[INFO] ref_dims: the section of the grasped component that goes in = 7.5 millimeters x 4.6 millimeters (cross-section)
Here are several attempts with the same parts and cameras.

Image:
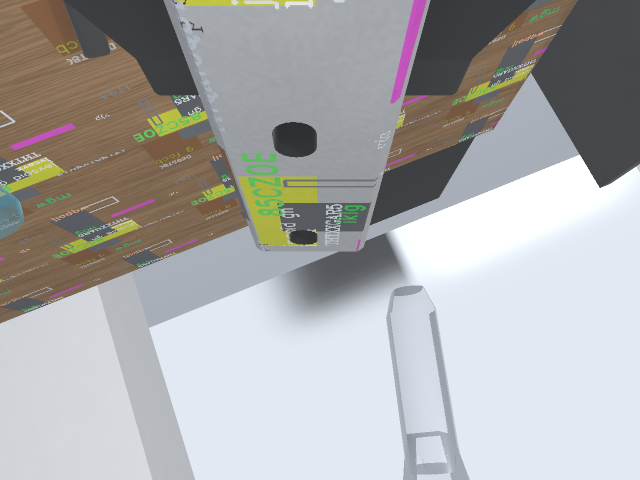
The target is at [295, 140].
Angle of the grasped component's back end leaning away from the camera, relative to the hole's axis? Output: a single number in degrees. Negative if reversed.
+1.6
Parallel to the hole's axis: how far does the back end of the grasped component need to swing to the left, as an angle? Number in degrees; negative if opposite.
+5.1
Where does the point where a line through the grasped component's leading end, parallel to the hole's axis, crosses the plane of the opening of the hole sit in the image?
[396, 126]

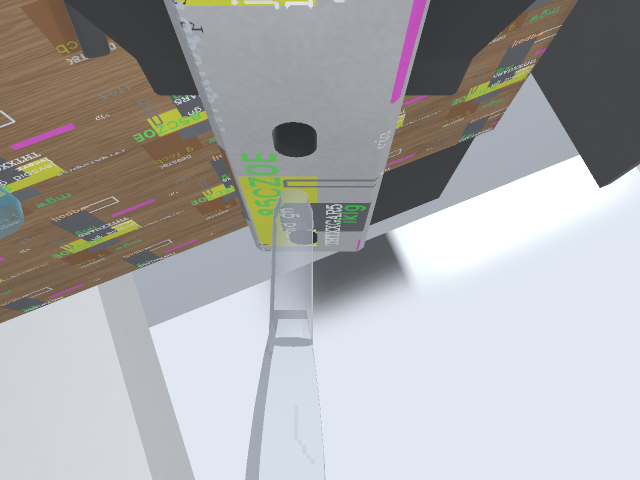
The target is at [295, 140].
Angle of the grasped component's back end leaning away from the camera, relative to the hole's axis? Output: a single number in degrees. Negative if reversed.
0.0
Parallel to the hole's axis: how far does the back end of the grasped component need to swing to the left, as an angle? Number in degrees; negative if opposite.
0.0
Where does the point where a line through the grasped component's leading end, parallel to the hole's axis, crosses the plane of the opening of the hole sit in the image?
[295, 140]

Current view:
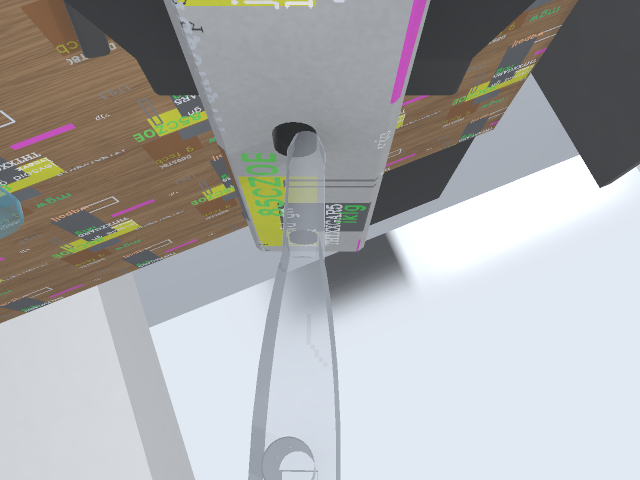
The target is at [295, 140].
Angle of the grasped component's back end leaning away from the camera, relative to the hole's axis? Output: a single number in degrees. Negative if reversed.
-7.0
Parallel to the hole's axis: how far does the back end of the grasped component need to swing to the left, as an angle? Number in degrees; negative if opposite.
-1.0
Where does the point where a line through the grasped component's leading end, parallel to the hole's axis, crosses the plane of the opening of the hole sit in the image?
[306, 140]

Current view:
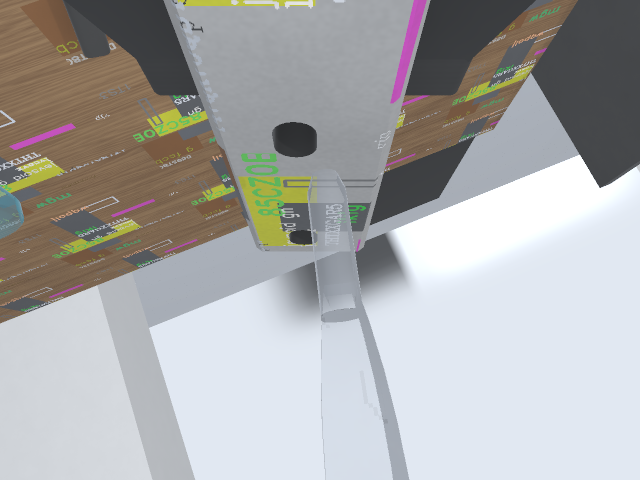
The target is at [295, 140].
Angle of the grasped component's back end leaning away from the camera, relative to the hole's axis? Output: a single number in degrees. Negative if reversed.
-0.6
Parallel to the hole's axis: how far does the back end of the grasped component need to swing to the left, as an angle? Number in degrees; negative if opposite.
+6.4
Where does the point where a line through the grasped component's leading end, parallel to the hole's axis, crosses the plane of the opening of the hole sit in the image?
[324, 143]

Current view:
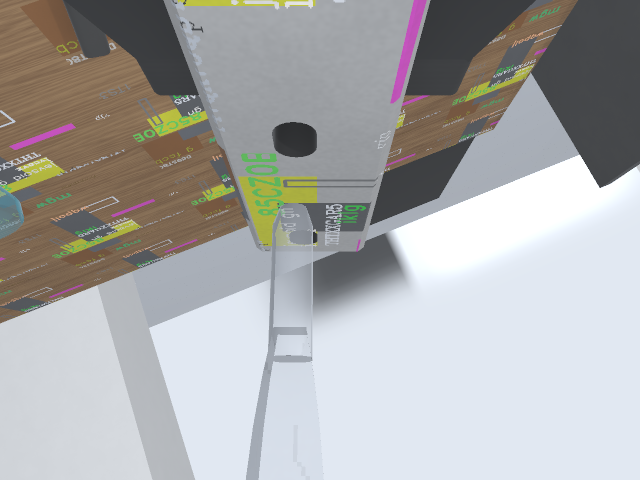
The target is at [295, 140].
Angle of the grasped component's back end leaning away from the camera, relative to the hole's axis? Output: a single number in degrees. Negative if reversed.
-0.2
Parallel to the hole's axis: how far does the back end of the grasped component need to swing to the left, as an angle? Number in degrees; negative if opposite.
-0.1
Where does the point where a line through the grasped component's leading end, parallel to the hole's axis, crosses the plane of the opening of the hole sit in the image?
[295, 140]

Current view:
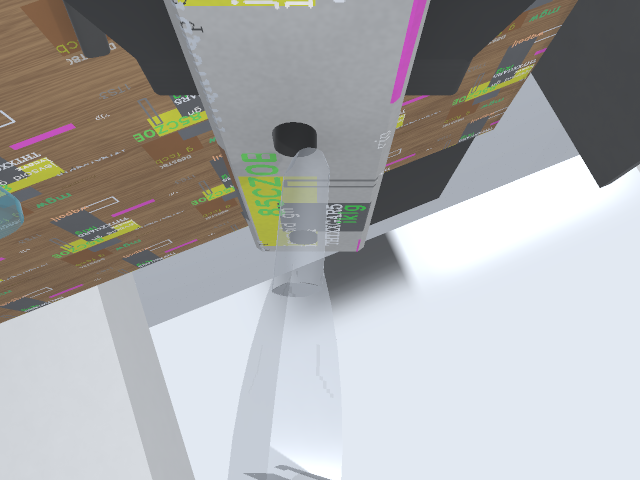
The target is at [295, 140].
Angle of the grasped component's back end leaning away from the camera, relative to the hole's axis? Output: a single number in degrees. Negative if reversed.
-0.2
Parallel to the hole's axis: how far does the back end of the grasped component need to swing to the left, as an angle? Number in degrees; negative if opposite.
-3.8
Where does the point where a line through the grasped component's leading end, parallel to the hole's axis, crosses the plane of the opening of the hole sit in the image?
[307, 144]
